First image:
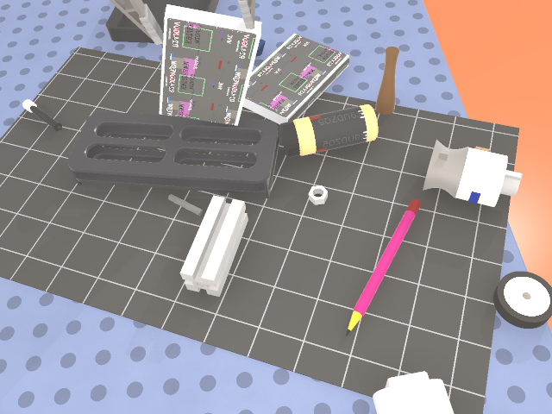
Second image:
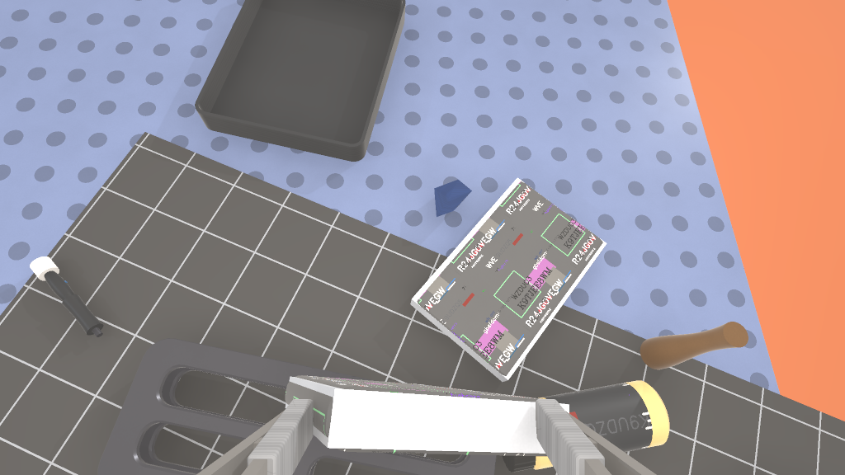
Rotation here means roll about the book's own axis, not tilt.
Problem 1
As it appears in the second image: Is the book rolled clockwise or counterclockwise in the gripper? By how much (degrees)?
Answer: clockwise, 5 degrees
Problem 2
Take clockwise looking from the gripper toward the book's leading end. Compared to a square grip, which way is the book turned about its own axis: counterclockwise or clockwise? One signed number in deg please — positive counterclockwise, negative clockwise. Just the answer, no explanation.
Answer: -5
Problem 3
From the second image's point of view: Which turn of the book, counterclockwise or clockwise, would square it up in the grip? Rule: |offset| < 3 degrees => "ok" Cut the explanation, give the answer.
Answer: counterclockwise
